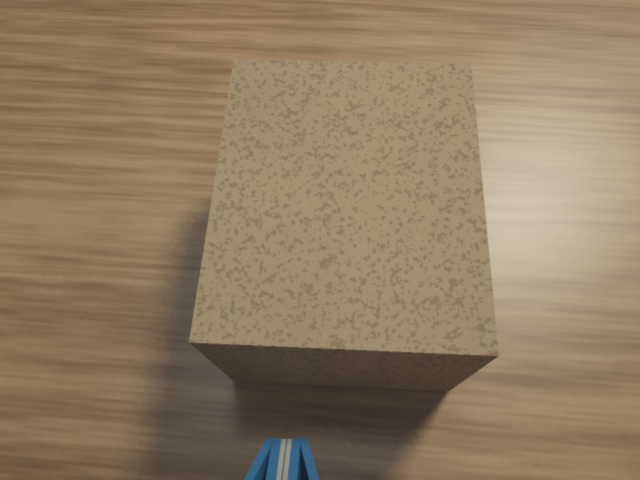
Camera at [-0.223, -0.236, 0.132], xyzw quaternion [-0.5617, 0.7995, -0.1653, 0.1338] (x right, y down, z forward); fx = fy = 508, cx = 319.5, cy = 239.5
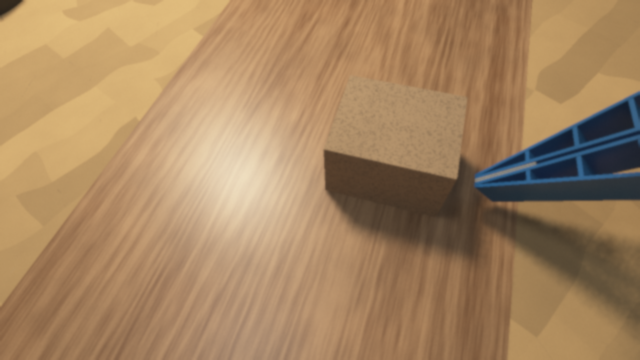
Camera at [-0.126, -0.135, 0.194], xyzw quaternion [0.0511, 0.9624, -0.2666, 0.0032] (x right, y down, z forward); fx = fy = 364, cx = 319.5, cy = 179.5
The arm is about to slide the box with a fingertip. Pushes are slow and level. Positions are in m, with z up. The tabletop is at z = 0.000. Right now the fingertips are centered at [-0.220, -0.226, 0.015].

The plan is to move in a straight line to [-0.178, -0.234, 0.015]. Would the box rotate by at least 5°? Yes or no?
Yes
